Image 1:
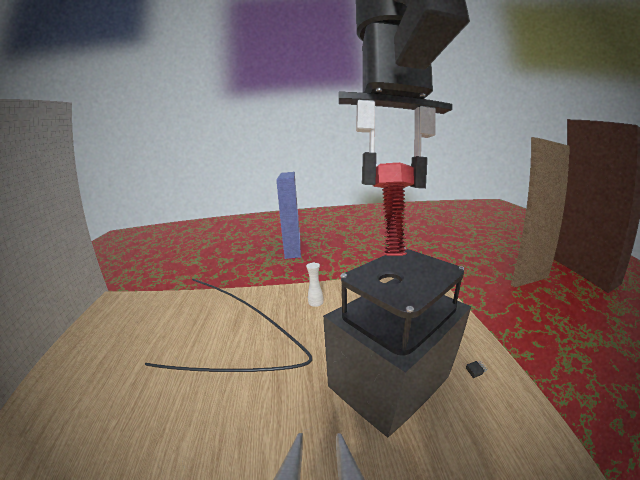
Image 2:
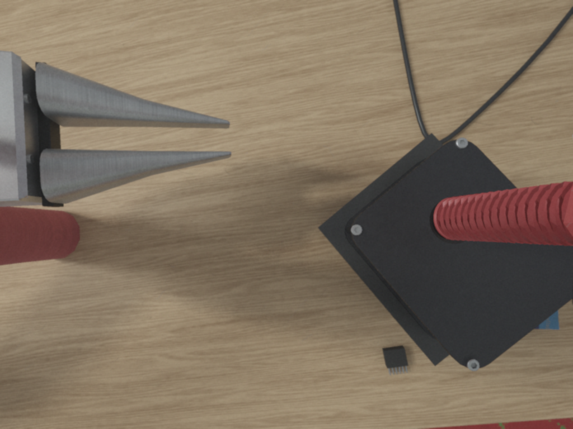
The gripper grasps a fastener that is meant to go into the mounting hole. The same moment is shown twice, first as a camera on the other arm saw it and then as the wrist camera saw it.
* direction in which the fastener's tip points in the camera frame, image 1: [0.03, 1.00, 0.03]
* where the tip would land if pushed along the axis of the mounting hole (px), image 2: (427, 220)
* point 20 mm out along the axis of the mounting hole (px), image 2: (472, 219)
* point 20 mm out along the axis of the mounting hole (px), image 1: (391, 257)
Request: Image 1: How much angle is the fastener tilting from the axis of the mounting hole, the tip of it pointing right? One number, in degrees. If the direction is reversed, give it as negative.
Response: 3
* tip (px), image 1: (395, 254)
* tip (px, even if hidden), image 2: (451, 218)
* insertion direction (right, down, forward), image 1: [0.06, 0.94, 0.34]
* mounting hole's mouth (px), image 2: (453, 220)
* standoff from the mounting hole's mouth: 28.8 mm
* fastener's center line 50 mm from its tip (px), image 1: (393, 194)
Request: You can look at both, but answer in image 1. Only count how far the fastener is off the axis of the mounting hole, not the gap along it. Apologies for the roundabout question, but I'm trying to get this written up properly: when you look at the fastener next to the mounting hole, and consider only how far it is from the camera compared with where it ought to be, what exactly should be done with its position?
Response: Move it farther from the camera
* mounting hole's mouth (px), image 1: (390, 277)
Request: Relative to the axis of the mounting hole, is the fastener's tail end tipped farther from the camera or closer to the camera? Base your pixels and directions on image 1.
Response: farther
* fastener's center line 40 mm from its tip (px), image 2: (543, 214)
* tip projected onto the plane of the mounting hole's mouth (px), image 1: (393, 284)
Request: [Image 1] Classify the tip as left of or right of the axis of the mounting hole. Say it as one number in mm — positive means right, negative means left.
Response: 3.0
